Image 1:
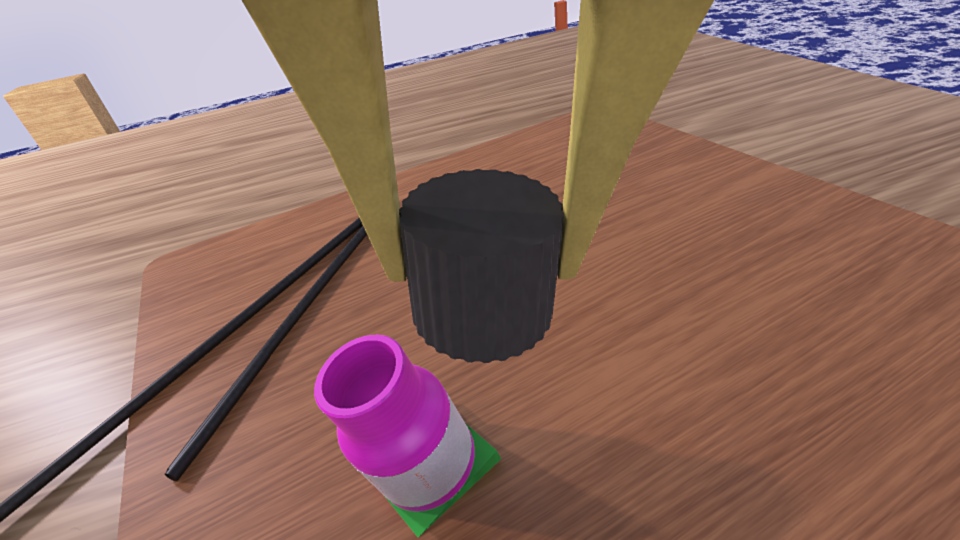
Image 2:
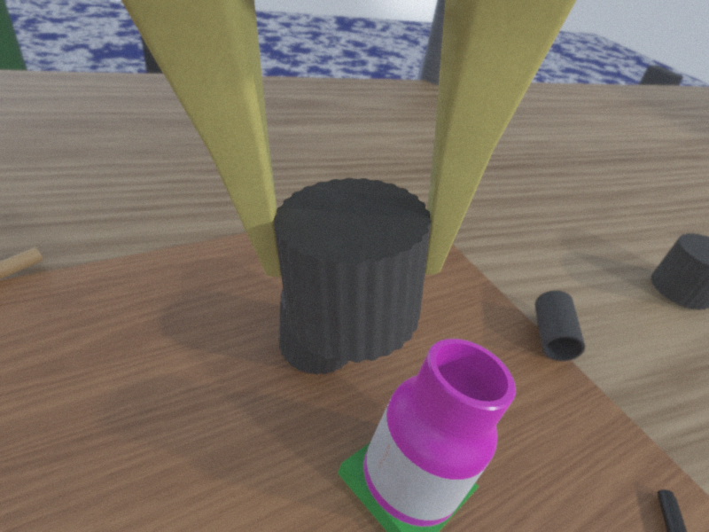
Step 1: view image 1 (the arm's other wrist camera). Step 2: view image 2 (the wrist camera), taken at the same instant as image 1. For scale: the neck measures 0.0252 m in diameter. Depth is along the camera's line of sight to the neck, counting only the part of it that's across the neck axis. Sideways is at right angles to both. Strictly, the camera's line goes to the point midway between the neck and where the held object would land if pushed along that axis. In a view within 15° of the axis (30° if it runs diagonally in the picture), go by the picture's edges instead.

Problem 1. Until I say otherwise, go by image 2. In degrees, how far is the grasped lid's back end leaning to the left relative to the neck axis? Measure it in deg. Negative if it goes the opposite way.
12
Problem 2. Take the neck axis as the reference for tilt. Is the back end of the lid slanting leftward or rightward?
It slants leftward.
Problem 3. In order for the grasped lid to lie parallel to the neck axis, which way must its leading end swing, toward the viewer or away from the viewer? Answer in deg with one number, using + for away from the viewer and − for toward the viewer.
-11
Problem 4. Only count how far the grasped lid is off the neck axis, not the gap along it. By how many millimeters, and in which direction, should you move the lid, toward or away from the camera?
16 mm away from the camera
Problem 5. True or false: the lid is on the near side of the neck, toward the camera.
True
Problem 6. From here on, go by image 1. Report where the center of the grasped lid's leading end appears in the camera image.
[482, 309]
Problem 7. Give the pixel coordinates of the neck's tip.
[358, 372]
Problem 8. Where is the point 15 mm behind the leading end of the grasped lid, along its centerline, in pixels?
[481, 257]
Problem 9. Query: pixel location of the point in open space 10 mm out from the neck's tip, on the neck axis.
[340, 350]
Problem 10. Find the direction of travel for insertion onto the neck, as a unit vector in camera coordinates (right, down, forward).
[0.27, 0.69, 0.67]
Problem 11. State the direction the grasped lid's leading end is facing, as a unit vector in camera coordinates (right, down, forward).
[0.00, 0.78, 0.63]
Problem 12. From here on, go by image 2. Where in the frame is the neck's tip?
[472, 370]
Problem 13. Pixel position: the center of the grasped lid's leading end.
[353, 310]
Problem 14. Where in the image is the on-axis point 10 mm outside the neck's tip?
[487, 344]
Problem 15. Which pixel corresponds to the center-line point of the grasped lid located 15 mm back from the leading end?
[352, 262]
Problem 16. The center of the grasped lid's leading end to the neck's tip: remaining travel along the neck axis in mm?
13 mm
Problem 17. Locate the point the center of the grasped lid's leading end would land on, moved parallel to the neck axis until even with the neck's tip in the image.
[340, 349]
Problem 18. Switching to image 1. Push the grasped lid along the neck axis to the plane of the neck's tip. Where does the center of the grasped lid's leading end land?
[496, 343]
